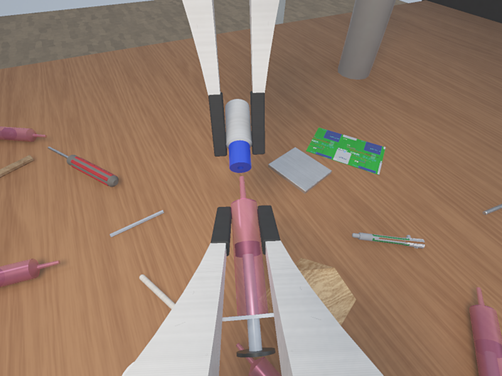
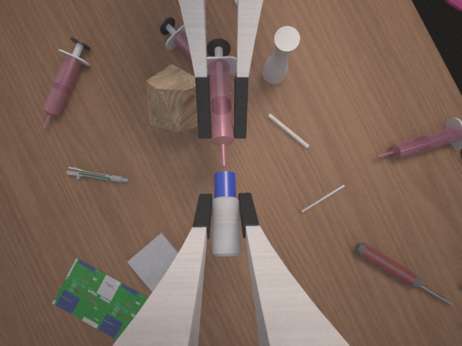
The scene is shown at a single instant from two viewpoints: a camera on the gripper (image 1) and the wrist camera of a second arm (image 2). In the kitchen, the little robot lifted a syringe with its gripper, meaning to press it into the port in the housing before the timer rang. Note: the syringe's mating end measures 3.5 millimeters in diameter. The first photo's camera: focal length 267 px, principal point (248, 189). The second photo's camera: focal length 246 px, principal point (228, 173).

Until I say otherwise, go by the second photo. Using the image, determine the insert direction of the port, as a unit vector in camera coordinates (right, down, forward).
[0.03, 0.96, -0.29]
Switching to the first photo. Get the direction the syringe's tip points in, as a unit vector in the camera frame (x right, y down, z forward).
[-0.08, -0.90, 0.42]
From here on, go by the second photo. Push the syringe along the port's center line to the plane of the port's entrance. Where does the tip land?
(224, 175)
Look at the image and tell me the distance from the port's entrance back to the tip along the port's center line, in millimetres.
5.7 mm
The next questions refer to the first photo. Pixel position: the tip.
(241, 177)
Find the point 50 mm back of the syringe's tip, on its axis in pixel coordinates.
(248, 260)
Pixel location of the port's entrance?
(240, 167)
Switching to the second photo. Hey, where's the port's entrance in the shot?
(224, 174)
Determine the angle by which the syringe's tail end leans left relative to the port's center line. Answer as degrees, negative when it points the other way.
1
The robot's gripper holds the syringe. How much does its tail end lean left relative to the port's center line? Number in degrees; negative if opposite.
1
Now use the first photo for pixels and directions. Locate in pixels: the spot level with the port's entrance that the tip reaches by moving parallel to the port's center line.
(241, 168)
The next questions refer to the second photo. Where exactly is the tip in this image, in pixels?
(223, 166)
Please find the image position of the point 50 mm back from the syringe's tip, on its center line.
(220, 98)
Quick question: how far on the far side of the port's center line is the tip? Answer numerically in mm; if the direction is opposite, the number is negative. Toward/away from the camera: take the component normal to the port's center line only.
1.5
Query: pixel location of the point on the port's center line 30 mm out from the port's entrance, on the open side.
(223, 130)
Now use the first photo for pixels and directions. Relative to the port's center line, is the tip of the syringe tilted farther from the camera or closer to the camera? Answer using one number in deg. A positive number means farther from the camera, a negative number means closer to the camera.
0
